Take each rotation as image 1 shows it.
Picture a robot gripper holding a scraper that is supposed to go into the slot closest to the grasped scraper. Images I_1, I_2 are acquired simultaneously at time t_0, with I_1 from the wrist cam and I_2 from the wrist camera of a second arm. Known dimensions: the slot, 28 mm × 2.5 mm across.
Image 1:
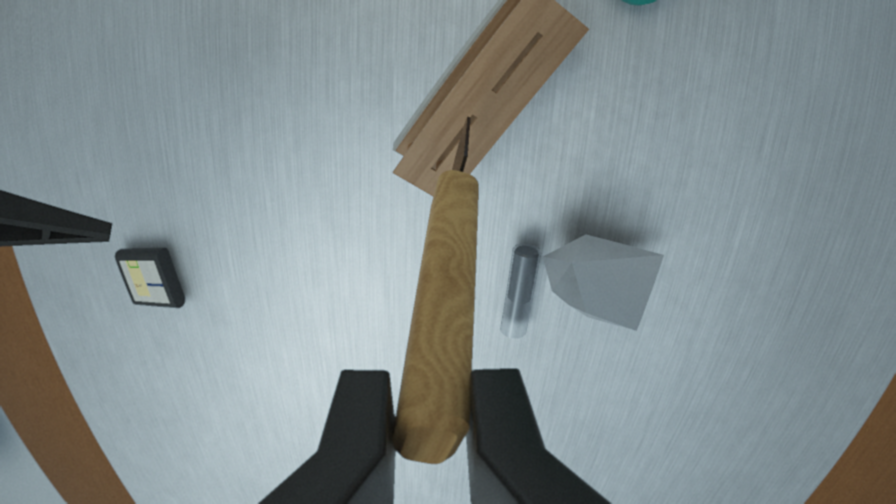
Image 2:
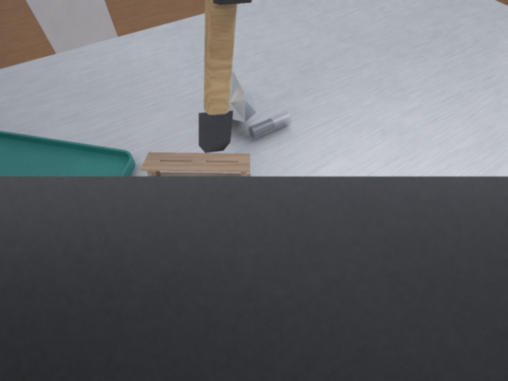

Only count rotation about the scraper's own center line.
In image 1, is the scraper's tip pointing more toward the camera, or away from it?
away
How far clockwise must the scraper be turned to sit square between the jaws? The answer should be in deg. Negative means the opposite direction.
-12
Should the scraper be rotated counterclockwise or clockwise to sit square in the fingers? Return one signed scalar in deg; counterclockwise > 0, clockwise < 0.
12
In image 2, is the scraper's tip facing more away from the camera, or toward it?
away
